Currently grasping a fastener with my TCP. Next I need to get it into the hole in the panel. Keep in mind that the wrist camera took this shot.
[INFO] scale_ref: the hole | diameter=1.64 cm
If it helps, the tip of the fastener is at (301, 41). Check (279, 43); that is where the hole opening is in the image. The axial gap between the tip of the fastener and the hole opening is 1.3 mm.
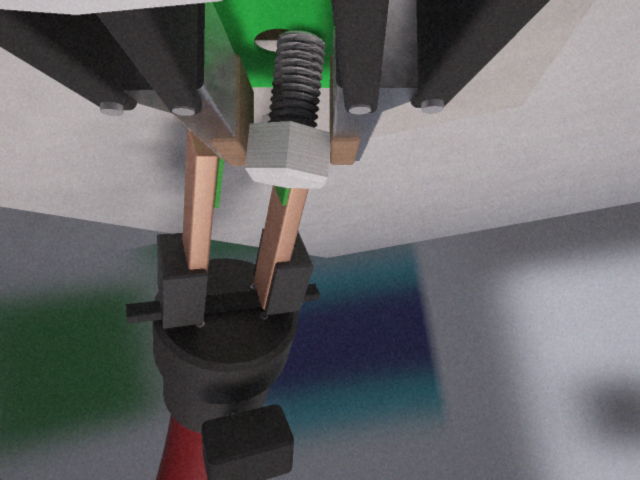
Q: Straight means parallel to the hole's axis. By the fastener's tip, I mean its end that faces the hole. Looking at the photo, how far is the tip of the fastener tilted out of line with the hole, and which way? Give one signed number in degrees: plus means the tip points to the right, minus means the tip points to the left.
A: 8°
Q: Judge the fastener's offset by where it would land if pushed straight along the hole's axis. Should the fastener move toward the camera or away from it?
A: away
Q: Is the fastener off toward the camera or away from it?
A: toward
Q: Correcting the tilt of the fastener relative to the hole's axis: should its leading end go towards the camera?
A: no
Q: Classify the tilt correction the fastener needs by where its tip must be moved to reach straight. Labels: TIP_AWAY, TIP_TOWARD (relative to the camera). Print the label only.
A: TIP_AWAY
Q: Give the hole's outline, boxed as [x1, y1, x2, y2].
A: [253, 28, 304, 55]
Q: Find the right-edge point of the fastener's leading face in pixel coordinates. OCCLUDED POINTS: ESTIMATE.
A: (323, 44)
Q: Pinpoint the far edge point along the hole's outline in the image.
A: (280, 56)
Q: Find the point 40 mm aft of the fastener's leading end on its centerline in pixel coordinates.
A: (288, 165)
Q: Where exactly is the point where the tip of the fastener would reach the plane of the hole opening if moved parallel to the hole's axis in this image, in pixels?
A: (301, 38)
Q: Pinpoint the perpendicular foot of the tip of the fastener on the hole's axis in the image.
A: (279, 46)
